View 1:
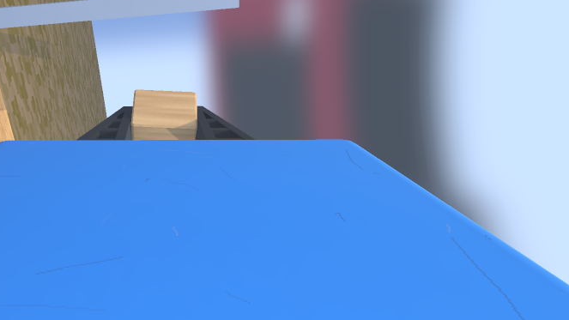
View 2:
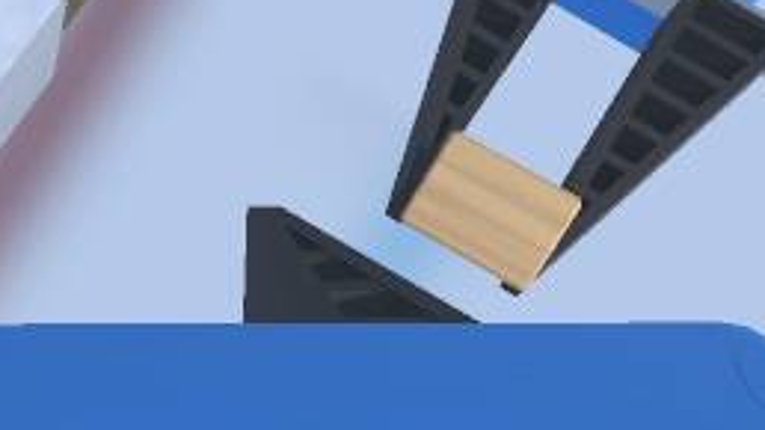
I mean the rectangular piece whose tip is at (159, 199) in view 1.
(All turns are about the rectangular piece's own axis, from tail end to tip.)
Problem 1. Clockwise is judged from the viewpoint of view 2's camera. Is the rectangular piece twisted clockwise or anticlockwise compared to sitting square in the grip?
Anticlockwise

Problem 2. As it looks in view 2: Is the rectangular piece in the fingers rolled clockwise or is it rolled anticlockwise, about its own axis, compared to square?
Anticlockwise
